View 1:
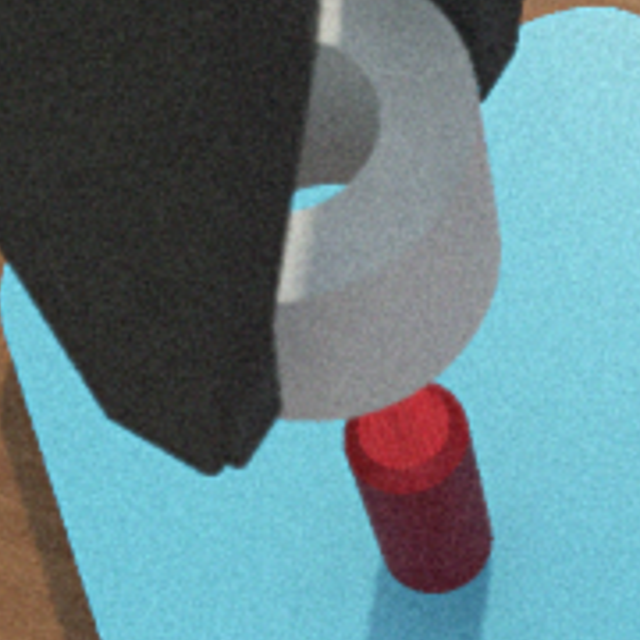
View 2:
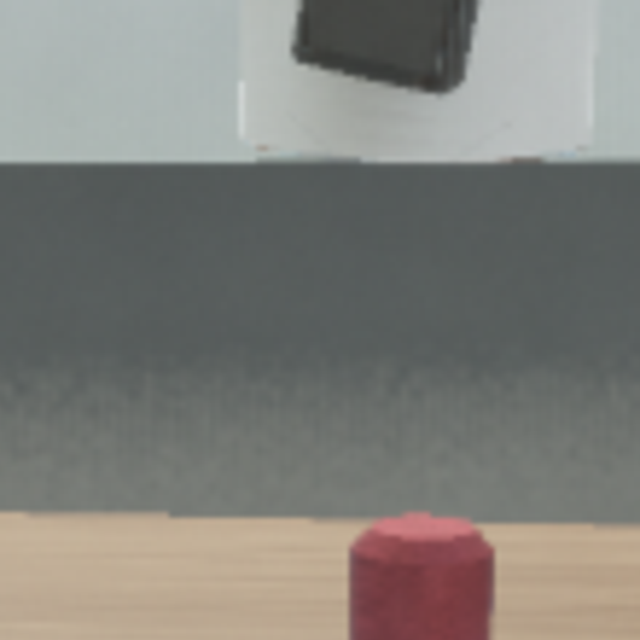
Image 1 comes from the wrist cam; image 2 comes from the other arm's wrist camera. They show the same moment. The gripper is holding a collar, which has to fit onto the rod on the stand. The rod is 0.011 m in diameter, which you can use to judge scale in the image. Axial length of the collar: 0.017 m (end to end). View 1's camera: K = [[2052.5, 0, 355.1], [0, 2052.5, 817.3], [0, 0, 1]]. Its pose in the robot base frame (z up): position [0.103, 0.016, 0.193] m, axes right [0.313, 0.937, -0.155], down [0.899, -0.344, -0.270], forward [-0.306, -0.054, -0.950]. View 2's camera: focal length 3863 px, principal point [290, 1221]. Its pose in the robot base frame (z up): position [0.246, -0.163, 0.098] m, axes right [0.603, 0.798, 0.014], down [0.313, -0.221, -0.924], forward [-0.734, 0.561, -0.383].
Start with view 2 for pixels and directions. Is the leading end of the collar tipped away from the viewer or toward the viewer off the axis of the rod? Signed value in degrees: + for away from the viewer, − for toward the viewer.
0

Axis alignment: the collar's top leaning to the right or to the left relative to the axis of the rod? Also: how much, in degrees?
0°

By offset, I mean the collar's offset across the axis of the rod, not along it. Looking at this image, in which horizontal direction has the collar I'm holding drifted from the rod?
To the left.

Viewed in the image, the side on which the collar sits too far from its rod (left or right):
Left

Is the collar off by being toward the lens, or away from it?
Toward the lens, 1.6 mm.

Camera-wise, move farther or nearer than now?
Farther
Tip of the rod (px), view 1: [403, 426]
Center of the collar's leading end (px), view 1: [325, 263]
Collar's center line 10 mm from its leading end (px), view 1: [301, 185]
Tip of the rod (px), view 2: [423, 527]
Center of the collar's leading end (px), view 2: [415, 141]
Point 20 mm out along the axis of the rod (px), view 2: [430, 258]
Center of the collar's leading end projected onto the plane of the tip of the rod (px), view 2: [405, 531]
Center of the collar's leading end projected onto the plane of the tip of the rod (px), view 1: [382, 439]
